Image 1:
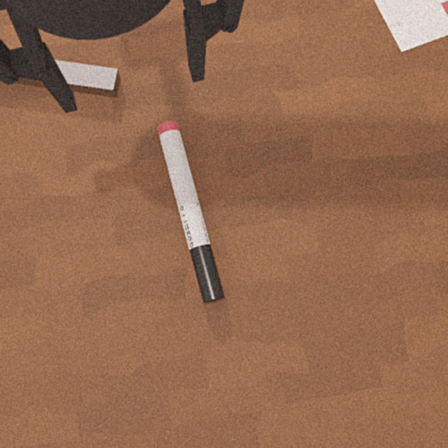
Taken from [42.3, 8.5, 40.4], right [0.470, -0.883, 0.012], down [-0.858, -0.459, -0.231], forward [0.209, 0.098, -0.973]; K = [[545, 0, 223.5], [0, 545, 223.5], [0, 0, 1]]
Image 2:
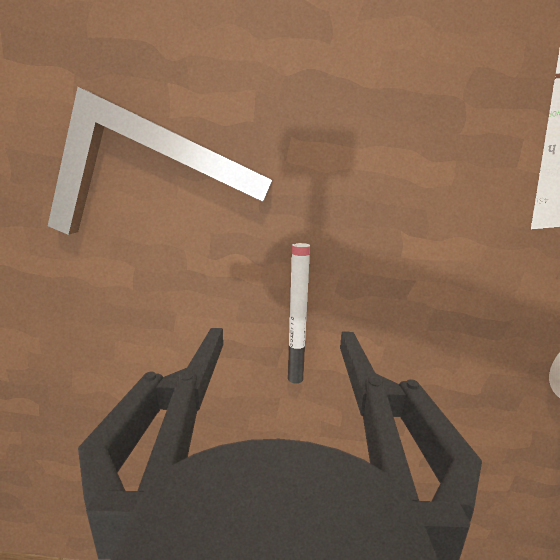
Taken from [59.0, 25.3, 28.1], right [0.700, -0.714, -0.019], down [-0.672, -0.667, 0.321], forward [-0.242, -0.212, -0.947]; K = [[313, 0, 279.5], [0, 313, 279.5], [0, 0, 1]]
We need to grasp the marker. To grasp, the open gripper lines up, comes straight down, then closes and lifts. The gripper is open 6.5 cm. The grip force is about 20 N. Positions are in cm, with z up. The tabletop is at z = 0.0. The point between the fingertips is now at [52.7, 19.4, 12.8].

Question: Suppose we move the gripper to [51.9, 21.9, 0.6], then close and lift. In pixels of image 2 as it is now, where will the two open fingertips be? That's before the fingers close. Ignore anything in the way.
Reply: [222, 259] and [293, 261]

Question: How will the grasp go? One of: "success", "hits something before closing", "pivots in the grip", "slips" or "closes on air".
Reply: hits something before closing
